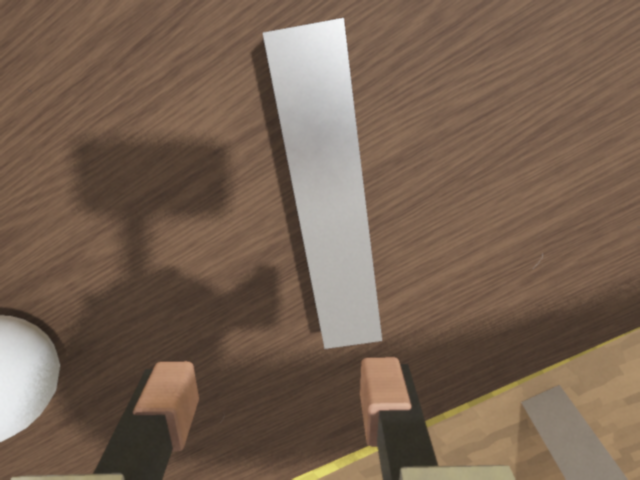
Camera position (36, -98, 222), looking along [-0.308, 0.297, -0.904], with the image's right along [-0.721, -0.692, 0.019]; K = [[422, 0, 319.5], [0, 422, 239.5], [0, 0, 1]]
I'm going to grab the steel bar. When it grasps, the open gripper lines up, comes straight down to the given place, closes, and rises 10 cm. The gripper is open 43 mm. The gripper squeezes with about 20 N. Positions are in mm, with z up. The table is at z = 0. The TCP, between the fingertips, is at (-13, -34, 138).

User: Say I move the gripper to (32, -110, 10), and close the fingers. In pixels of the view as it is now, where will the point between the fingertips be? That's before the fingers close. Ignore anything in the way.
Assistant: (334, 26)

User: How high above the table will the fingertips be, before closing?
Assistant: 10 mm

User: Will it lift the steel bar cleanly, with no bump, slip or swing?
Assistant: No

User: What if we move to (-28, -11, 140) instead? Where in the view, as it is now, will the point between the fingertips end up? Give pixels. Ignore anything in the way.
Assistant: (265, 456)

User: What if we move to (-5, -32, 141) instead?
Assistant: (248, 377)
